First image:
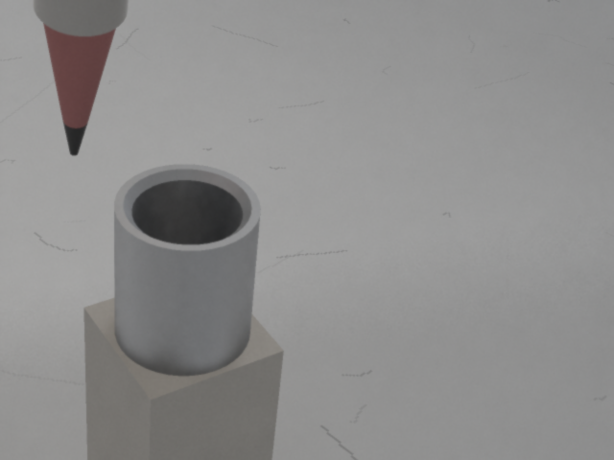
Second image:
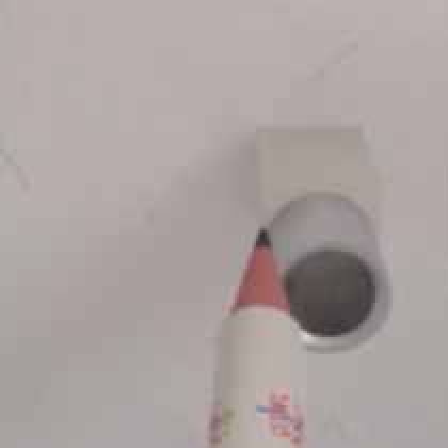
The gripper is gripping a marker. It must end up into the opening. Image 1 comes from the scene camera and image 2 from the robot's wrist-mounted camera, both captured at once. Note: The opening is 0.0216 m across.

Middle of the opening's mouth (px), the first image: [187, 205]
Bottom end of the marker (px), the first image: [74, 152]
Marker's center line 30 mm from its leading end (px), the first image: [79, 34]
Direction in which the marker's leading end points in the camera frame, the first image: [-0.17, 0.66, 0.73]
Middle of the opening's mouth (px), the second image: [329, 298]
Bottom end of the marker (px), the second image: [263, 231]
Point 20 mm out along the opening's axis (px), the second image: [337, 341]
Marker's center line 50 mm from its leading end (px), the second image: [258, 391]
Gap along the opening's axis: 5 mm
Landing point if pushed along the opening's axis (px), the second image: [262, 222]
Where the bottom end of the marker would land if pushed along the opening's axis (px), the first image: [74, 174]
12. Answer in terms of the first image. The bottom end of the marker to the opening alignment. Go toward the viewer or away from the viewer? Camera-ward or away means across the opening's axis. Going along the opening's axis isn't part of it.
Toward
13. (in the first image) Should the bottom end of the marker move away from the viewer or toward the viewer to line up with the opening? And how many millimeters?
Toward, 10 mm
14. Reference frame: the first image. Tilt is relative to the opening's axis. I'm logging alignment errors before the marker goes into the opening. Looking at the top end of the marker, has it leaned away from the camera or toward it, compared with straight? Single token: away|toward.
toward
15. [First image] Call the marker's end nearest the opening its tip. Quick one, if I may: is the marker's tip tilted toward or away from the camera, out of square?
Away
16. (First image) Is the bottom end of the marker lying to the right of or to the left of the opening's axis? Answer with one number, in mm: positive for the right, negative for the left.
-22
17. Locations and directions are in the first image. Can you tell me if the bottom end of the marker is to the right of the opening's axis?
No
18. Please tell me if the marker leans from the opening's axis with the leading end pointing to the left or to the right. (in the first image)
Left
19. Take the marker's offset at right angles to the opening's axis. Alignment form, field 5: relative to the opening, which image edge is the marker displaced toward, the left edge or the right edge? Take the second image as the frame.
Left edge
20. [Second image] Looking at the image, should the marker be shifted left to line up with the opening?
No
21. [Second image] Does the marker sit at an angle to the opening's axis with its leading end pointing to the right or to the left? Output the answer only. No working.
Right
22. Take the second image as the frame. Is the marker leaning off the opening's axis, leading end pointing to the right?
Yes
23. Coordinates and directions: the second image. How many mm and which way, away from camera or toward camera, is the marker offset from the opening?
20 mm toward the camera.
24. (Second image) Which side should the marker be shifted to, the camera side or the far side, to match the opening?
The far side, 20 mm.
